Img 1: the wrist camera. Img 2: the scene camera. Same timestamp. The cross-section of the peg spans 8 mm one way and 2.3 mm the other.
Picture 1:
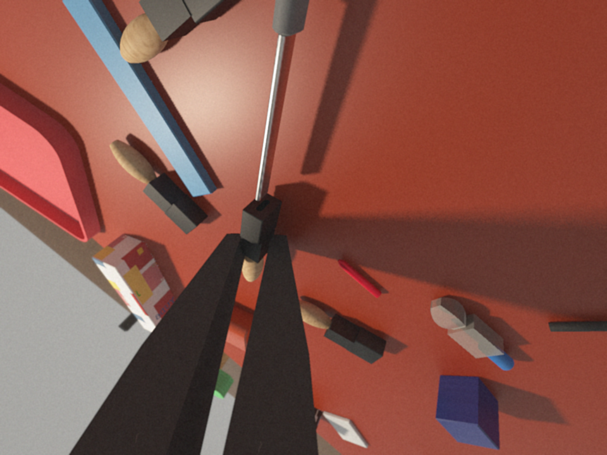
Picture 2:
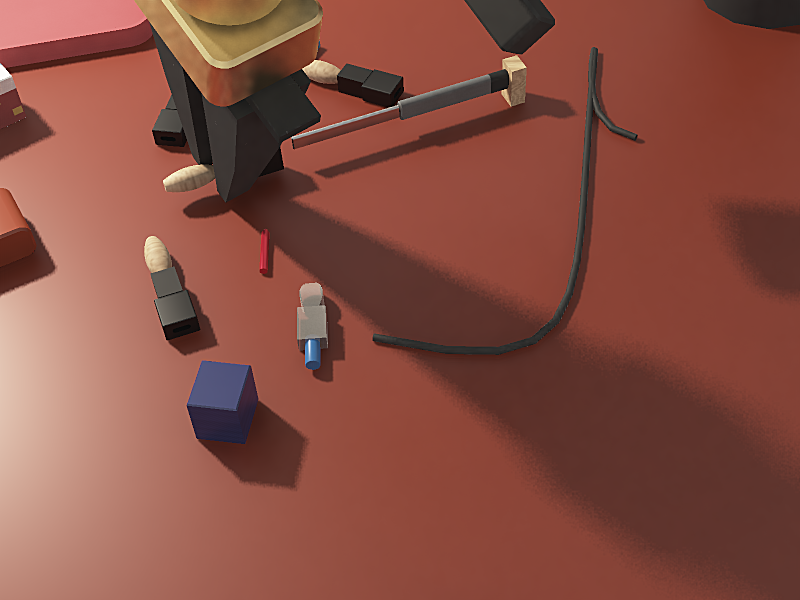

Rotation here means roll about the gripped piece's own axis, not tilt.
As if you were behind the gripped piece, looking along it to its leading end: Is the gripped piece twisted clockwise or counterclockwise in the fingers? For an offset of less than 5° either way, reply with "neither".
counterclockwise

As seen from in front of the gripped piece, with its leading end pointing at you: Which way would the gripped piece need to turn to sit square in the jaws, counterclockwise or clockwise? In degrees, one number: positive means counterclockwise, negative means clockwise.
26

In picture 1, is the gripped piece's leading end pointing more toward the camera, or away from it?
toward

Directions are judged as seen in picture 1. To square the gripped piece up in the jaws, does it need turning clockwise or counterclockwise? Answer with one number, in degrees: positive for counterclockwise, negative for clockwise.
26
